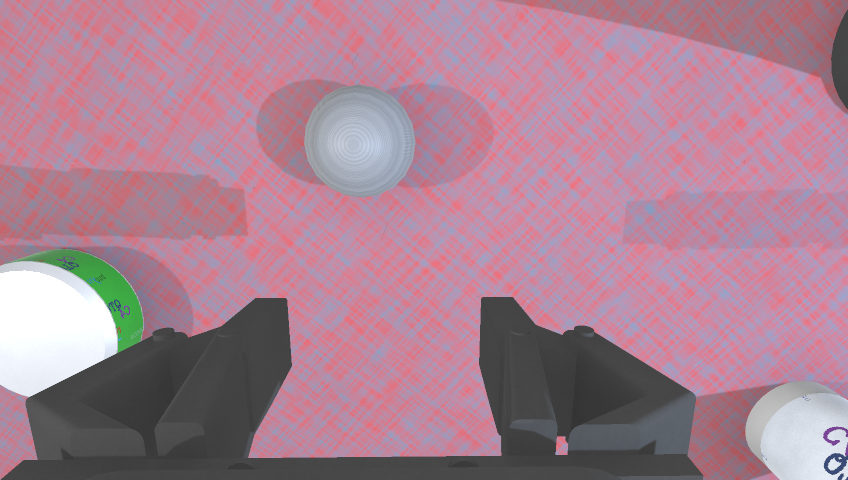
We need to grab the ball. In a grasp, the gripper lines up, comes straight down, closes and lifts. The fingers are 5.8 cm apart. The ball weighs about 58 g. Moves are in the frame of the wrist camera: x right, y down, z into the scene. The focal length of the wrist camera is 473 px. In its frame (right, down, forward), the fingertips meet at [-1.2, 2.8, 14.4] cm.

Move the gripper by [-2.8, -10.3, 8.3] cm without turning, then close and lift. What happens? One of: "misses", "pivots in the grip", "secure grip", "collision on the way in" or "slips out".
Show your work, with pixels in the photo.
Open fingertips: [281, 85] and [402, 85]
Their height above the table: 4.2 cm
Way in: clear.
The fingers overlap it by 1.0 cm from their tips.
They meet a corner or a slope.
That's too steep for friction to hold.
Answer: slips out

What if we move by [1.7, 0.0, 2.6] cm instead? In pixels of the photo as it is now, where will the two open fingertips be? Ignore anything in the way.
[356, 318] and [517, 317]

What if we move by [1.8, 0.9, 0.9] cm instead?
[354, 357] and [533, 355]

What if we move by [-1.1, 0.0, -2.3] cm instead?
[222, 351] and [449, 350]

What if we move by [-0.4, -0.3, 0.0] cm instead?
[276, 323] and [466, 322]
